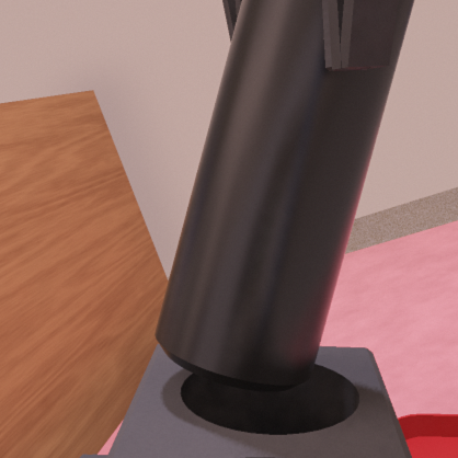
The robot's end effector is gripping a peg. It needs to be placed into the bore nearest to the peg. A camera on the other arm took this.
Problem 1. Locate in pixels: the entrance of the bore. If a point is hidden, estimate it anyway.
(269, 390)
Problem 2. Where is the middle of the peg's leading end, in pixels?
(230, 362)
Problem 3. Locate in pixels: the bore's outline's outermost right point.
(358, 393)
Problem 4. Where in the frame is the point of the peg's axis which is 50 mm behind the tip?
(309, 69)
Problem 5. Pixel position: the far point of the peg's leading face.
(231, 343)
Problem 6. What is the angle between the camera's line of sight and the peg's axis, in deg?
73°
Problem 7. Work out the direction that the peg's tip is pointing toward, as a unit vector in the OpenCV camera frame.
[-0.26, 0.97, 0.05]
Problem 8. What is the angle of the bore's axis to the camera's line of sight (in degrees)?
66°
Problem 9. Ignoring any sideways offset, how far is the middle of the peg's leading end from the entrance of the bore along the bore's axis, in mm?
3.8 mm
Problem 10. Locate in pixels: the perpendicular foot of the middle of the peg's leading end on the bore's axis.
(270, 368)
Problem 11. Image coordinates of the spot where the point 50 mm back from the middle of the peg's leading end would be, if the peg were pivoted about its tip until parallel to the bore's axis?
(238, 56)
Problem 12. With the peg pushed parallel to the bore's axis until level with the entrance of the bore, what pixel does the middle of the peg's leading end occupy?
(229, 384)
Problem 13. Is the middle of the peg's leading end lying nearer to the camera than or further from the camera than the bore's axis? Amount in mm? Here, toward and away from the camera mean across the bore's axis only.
further, 2.1 mm
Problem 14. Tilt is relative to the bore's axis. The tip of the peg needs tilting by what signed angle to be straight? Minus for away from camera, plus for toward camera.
-5°
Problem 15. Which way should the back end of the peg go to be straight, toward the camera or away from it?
Toward the camera, by 5°.
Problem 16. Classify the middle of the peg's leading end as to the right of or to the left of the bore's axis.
left
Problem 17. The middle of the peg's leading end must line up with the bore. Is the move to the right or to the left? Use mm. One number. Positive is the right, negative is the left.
6.6
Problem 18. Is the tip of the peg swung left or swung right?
It's swung left.
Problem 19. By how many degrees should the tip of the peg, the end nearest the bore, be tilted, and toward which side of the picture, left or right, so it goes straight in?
13° to the right
